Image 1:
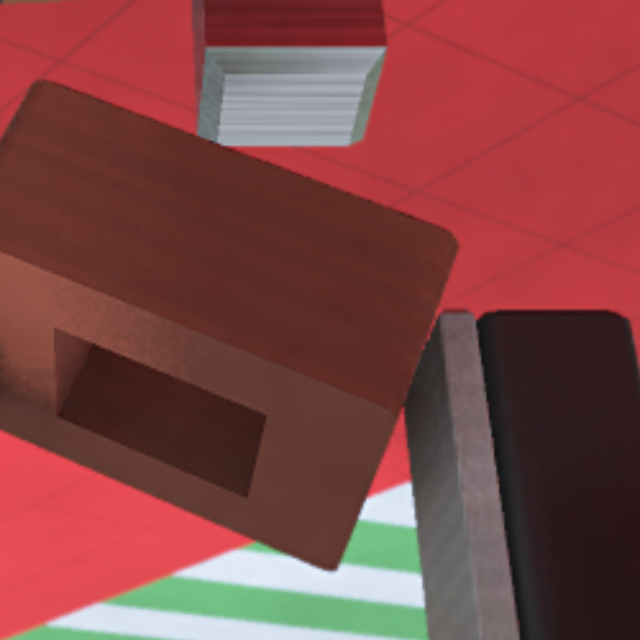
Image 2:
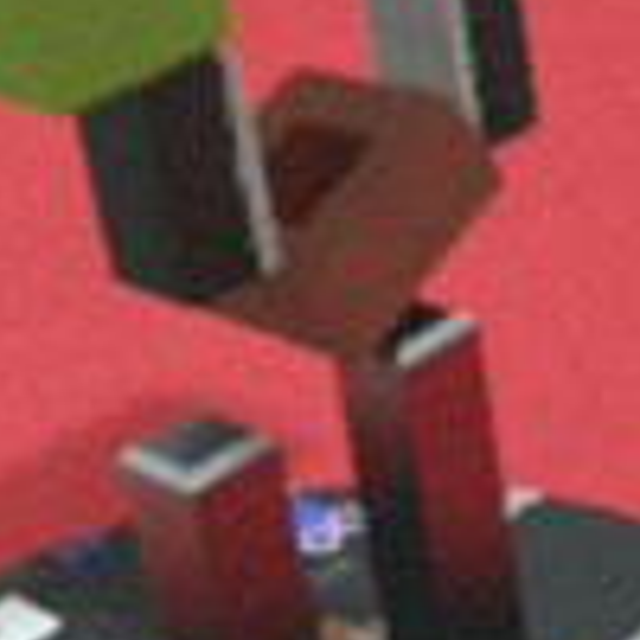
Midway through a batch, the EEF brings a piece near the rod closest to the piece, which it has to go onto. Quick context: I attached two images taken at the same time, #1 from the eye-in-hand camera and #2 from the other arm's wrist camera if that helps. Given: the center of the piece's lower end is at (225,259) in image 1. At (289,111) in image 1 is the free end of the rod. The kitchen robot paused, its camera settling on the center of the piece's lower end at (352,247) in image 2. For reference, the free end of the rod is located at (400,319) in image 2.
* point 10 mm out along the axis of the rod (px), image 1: (300,260)
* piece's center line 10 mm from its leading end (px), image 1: (157,408)
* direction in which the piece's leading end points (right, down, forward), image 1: [0.41, -0.74, 0.53]
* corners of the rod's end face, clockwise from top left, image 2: (341,327), (402,292), (460,312), (399,348)
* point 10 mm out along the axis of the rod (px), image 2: (384,228)
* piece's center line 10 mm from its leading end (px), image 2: (301,175)
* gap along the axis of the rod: 9.9 mm
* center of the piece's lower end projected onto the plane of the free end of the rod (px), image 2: (368,338)
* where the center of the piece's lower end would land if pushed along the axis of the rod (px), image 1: (218,111)
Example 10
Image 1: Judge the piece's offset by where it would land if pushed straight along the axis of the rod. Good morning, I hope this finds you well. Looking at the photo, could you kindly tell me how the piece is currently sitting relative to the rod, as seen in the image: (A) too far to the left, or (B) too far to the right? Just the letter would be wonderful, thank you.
A
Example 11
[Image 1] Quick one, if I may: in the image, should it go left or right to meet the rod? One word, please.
right
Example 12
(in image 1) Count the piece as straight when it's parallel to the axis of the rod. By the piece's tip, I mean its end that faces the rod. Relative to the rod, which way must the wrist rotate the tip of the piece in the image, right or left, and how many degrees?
Left, 24 degrees
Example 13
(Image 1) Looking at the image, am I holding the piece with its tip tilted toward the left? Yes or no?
No
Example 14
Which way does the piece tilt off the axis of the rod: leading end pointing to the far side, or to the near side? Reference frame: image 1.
far side
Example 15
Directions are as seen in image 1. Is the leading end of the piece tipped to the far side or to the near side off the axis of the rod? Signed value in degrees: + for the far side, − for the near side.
5
